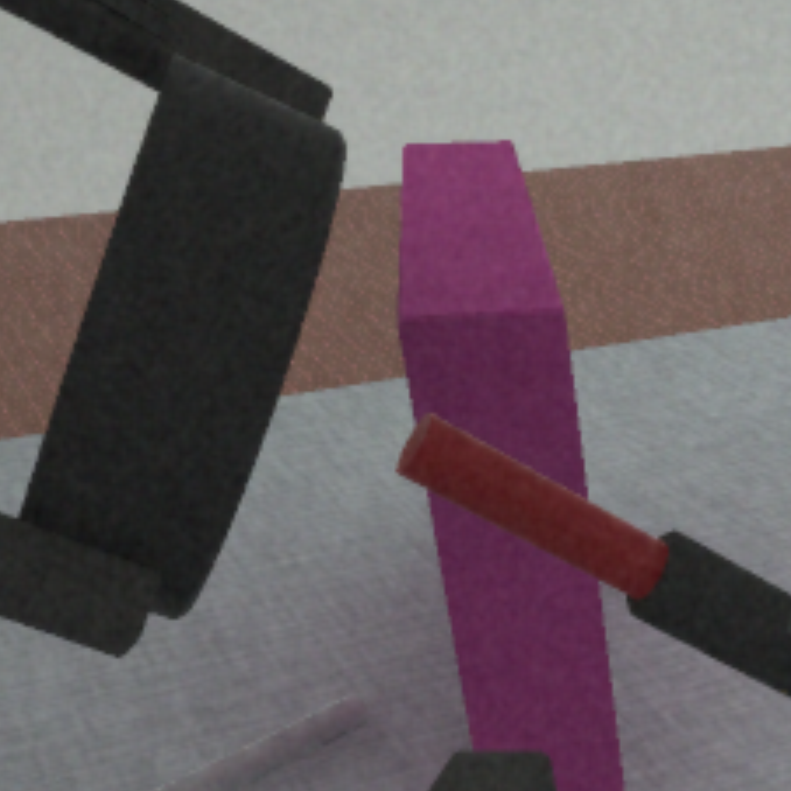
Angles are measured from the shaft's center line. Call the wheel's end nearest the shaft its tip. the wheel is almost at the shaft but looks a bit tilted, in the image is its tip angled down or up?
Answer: its tip is angled up.
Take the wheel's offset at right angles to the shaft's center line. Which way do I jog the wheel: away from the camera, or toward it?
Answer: toward
